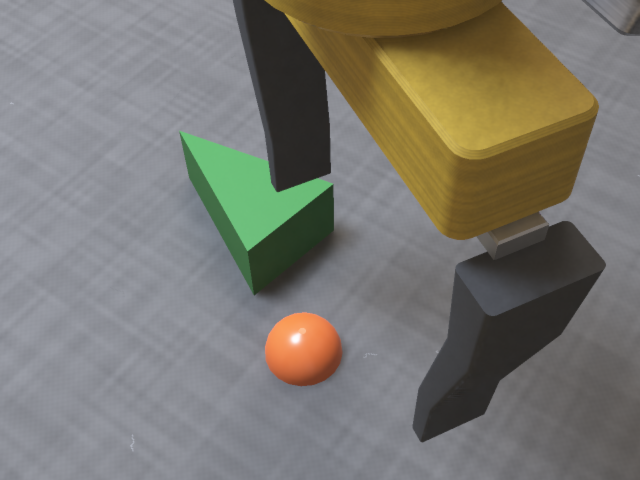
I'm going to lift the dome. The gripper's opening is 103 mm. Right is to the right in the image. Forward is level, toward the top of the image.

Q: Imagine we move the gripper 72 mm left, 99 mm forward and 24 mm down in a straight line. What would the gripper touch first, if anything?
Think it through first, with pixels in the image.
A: Path of the gripper's tip: (367, 285) to (191, 132)
Height above the table: 64 mm to 40 mm
Nothing is in the way.
Answer: Nothing
